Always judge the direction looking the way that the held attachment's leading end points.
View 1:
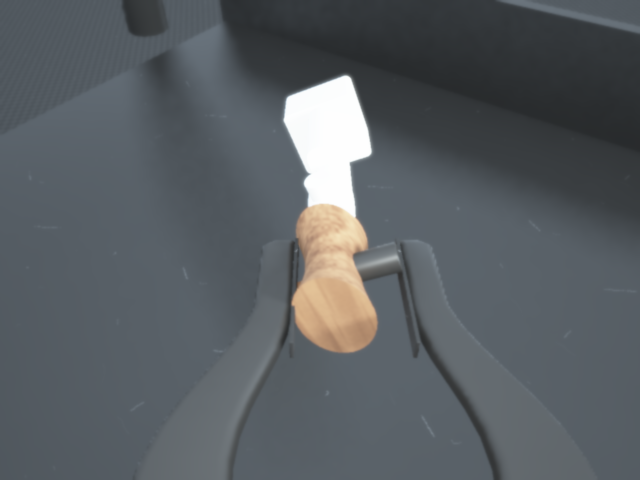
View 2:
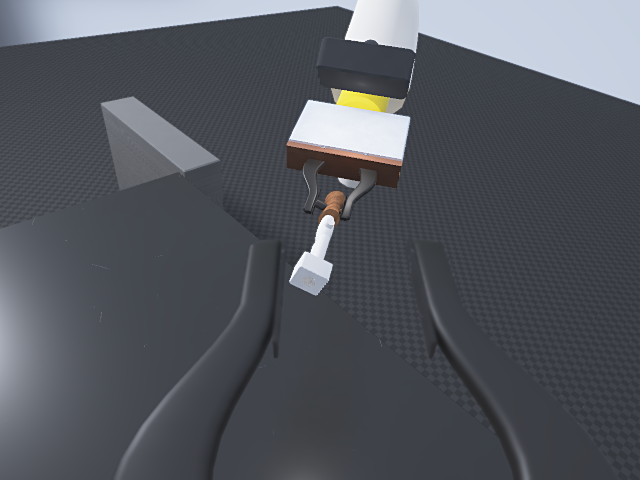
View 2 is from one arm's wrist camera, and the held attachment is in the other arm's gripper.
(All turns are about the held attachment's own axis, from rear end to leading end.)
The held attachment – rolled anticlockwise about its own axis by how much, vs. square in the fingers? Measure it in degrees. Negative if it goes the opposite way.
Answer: 21
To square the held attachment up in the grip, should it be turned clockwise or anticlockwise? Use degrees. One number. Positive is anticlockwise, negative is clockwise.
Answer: -21
